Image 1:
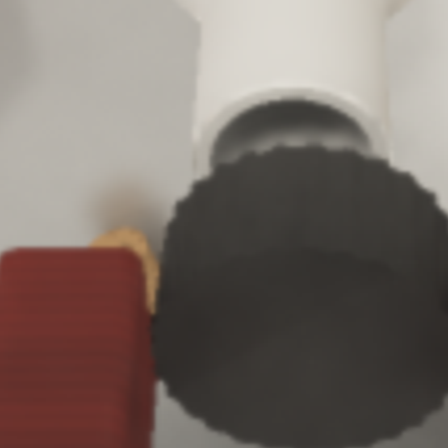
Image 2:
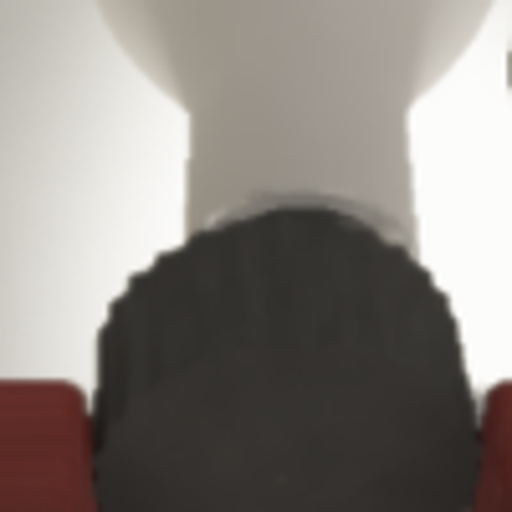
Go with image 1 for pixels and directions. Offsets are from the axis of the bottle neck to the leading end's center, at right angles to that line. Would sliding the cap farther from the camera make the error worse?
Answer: Yes

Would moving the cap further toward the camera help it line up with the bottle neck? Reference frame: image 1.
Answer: Yes

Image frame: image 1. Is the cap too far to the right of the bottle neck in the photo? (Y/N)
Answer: Y

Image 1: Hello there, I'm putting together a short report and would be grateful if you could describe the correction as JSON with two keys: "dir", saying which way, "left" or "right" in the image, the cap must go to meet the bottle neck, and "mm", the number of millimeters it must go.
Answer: {"dir": "left", "mm": 2}

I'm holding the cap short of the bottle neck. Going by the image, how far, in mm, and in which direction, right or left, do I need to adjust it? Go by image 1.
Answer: 2 mm, left

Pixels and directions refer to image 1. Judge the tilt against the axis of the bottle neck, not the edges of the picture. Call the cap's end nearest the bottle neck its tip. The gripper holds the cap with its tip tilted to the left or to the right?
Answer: The tip is tilted to the right.

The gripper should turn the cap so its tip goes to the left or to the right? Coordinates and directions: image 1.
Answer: So the tip goes to the left.
